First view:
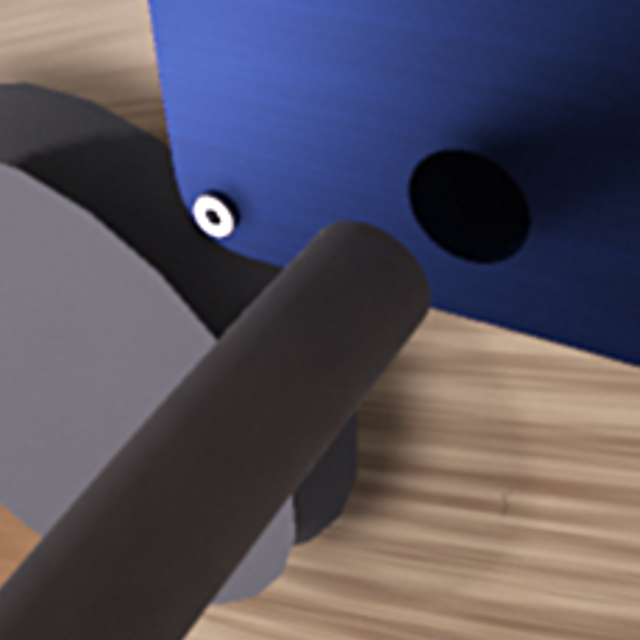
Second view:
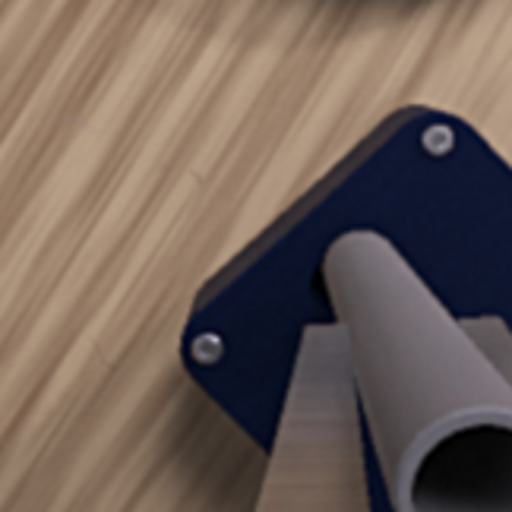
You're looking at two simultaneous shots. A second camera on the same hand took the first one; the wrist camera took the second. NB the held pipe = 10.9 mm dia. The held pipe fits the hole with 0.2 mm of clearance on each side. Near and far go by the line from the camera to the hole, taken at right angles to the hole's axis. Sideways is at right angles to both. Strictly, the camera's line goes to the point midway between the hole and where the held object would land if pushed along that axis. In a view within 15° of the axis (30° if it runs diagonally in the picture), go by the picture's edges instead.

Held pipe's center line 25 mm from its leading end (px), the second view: [374, 291]
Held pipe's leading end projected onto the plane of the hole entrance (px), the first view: [421, 216]
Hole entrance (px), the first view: [468, 208]

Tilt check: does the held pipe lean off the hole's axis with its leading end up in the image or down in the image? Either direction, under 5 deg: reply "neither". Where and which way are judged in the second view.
neither

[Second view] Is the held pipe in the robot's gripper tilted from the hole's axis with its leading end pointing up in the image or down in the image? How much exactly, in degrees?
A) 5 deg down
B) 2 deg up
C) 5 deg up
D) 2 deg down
D
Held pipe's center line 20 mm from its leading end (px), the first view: [229, 445]
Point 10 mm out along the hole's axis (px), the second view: [349, 297]

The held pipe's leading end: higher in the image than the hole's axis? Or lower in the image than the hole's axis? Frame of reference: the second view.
Higher

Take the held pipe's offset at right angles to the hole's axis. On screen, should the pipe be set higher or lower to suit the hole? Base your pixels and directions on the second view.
lower
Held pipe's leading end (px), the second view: [361, 267]
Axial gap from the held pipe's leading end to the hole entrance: 9 mm
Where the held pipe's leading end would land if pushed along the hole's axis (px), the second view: [357, 257]
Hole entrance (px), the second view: [345, 285]
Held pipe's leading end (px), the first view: [370, 278]

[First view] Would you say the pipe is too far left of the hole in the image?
Yes

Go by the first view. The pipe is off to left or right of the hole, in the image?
Left

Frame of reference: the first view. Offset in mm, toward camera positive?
-4 mm

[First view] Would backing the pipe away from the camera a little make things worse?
Yes
